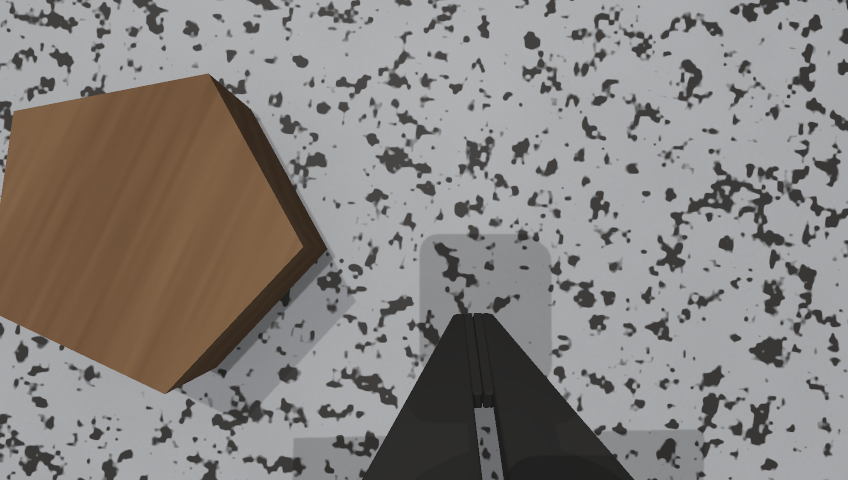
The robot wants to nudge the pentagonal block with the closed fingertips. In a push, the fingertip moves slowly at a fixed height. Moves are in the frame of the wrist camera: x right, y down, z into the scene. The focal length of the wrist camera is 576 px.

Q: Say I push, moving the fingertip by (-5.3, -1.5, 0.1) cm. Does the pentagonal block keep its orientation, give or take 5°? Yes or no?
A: Yes
